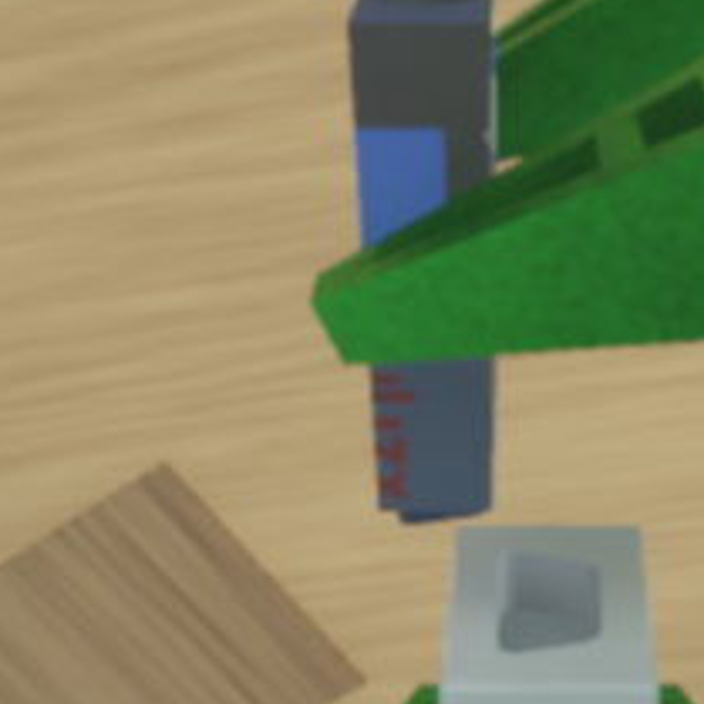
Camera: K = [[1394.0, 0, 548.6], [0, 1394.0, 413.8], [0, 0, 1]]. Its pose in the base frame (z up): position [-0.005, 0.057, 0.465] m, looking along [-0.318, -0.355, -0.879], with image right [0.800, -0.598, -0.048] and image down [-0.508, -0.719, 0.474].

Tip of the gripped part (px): (446, 485)
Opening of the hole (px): (549, 599)
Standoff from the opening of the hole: 8.0 mm
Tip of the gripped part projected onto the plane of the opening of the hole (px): (450, 566)
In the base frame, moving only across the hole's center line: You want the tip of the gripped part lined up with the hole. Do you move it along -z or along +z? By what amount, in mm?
+z, 3.8 mm
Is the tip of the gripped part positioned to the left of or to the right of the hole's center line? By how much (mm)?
Left, 7.9 mm
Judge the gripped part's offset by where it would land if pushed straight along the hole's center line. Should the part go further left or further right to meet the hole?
right
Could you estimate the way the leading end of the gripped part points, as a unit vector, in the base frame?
[-0.61, -0.79, -0.05]
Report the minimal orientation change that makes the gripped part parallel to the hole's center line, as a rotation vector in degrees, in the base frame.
[0, 0, 1]
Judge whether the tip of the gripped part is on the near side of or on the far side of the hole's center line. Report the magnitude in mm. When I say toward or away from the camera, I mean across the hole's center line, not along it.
Far side, 4.6 mm
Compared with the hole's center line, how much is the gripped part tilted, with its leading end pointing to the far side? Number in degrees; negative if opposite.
0
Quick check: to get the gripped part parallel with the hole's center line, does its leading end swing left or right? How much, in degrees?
Right, 1°
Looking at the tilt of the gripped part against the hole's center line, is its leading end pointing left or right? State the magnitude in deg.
Left, 1°
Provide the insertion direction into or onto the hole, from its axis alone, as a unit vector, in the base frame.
[-0.60, -0.80, -0.04]
